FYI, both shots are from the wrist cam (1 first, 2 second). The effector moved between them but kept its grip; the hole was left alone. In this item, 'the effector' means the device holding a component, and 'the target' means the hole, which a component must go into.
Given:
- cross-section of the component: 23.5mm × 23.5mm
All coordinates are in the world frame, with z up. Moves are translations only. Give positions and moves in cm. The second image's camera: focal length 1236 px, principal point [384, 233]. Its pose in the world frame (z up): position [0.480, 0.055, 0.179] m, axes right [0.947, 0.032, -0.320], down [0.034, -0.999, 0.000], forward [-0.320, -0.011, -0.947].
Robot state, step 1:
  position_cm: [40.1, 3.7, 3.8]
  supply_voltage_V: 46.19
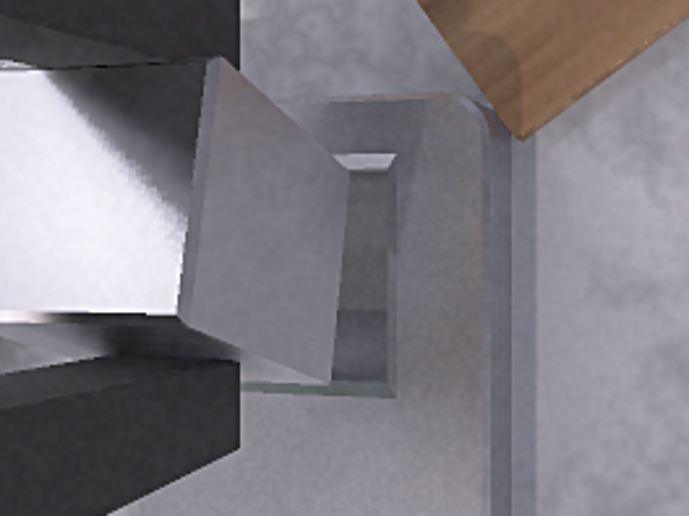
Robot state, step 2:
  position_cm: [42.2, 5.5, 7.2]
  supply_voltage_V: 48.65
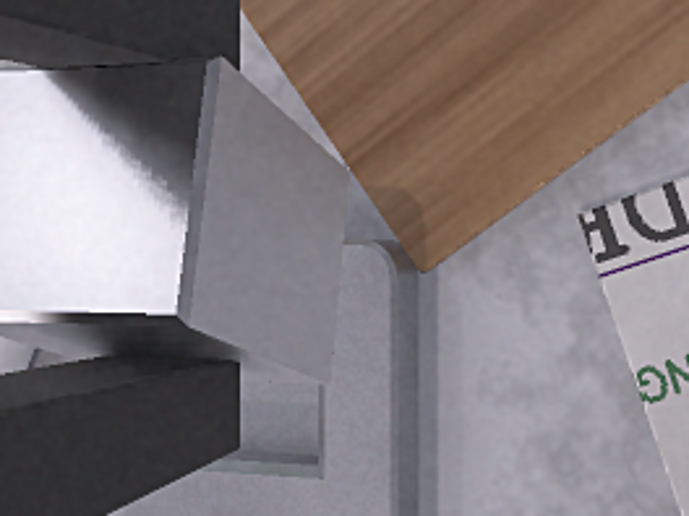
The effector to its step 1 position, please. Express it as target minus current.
[-2.1, -1.8, -3.4]
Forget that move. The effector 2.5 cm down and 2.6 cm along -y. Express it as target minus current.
[0.0, -2.6, -2.5]
